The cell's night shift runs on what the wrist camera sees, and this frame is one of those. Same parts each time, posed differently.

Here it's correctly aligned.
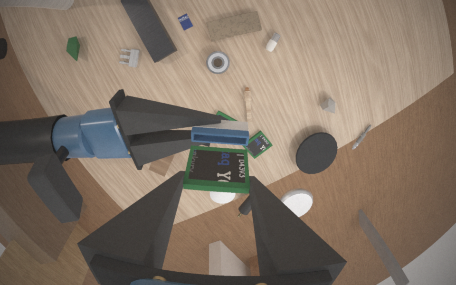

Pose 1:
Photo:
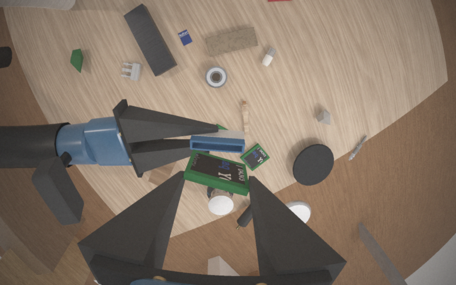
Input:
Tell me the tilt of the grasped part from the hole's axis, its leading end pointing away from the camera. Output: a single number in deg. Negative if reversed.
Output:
+16
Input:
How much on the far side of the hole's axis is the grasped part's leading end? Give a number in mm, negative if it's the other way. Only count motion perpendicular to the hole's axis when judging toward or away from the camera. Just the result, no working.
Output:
-0.3
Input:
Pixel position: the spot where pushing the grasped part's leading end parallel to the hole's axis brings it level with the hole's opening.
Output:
(219, 147)
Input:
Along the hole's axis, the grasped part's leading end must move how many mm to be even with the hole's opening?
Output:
19.2 mm

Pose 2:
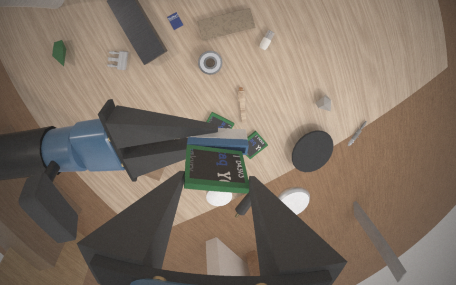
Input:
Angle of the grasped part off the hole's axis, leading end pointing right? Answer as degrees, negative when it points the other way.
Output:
-4
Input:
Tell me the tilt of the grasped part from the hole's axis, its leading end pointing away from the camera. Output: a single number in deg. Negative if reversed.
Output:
+3
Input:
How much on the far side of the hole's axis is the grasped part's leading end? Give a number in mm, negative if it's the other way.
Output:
-0.2
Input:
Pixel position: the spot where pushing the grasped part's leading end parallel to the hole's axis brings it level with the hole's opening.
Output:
(214, 149)
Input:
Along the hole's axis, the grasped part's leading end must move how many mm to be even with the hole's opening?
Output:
1.6 mm

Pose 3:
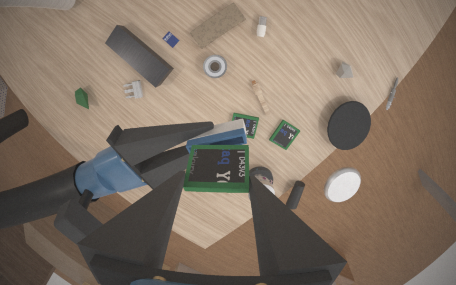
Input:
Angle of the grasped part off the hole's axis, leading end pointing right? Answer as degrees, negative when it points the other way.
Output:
+1
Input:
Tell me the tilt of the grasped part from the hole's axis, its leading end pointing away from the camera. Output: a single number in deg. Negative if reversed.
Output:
-7
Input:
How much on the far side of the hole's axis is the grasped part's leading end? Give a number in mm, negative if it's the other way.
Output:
-1.5
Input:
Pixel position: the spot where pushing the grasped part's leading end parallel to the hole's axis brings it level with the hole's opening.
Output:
(220, 144)
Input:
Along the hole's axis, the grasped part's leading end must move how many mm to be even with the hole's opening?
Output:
3.8 mm

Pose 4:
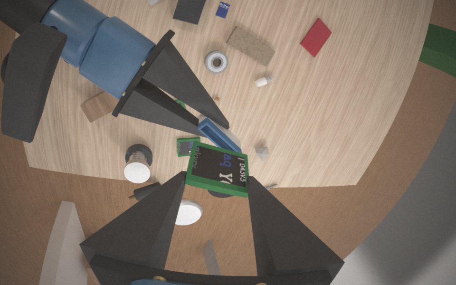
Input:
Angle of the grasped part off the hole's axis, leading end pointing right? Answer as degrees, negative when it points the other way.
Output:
+3
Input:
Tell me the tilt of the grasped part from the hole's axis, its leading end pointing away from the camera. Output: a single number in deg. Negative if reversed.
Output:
0
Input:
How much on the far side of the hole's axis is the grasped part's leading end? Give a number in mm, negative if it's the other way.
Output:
-7.3
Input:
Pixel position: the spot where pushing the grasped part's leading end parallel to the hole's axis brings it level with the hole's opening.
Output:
(219, 137)
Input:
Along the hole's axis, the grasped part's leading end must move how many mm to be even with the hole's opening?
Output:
18.1 mm

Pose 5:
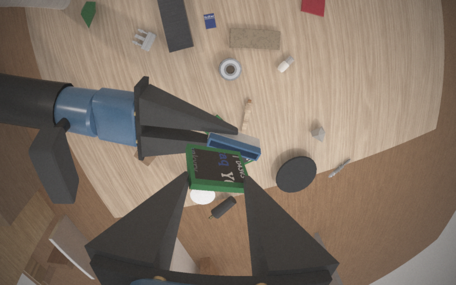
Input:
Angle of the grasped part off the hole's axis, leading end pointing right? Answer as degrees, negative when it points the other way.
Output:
-15
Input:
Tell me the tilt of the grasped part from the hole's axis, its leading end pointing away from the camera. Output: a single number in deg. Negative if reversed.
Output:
-1
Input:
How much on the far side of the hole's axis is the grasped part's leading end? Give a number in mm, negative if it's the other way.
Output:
-13.1
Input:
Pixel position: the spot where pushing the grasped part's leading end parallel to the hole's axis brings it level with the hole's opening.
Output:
(215, 137)
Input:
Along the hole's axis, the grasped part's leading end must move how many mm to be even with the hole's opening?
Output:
17.3 mm

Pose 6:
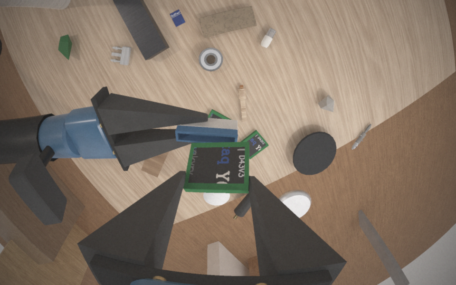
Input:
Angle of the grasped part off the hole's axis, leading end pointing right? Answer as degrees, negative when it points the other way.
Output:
+1
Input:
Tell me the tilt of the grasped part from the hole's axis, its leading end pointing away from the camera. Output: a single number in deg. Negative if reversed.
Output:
-15
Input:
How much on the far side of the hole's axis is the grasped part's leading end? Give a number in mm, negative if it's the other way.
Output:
+0.3
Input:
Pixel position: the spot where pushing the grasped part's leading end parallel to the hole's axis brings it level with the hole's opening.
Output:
(220, 140)
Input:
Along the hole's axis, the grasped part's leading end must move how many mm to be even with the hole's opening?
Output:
5.1 mm

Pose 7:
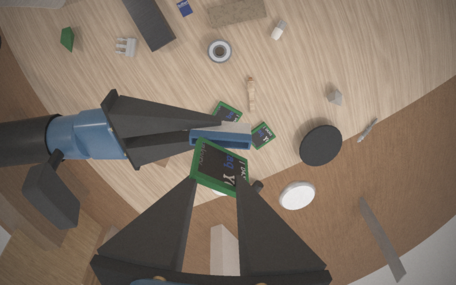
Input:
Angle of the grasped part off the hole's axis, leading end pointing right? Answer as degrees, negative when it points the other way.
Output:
-1
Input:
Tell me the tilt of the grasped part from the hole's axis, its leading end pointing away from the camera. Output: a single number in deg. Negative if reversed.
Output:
+5
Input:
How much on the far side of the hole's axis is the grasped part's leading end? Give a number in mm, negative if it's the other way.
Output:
+5.3
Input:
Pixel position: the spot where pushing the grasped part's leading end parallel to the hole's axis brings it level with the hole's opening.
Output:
(222, 147)
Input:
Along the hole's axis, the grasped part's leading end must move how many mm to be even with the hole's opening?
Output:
3.1 mm
